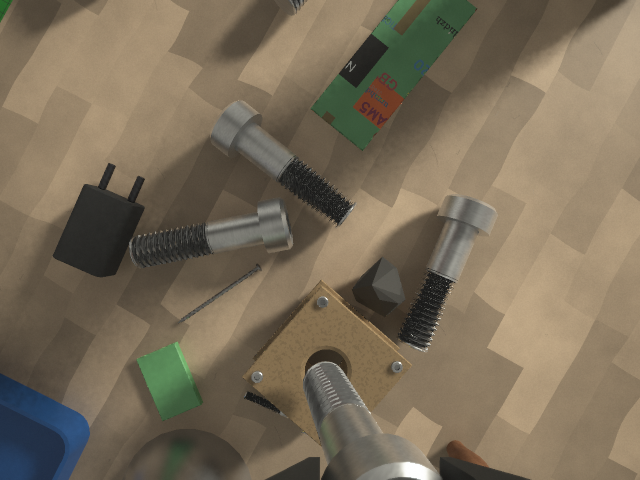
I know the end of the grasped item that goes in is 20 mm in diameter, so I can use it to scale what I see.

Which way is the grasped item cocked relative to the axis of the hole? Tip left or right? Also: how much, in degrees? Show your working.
Tip at [324, 382]
50 mm back along its center line: [352, 441]
If it were straight, that would be at [326, 440]
The difference has a component of 26.1 px right
At about 3.14 px/mm, that's 26.1 / 3.14 = 8.3 mm
Its rear end leans asin(8.3 / 50) = 10° that way, so its tip points left
=> left, 10 degrees
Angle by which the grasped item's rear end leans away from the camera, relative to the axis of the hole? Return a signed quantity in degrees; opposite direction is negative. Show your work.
Tip at [324, 382]
50 mm back along its center line: [352, 441]
If it were straight, that would be at [326, 440]
The difference has a component of 2.6 px away from the camera
At about 3.14 px/mm, that's 2.6 / 3.14 = 0.8 mm
Its rear end leans asin(0.8 / 50) = 1° that way, so its tip points toward the camera
=> +1
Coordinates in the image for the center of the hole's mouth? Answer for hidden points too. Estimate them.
[326, 371]
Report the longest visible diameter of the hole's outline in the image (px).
43 px
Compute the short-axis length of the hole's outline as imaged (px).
43 px
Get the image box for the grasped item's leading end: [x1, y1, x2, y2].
[304, 362, 343, 402]
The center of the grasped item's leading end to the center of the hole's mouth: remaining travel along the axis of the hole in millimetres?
14.0 mm
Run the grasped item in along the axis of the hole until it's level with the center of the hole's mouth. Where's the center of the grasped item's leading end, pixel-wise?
[323, 371]
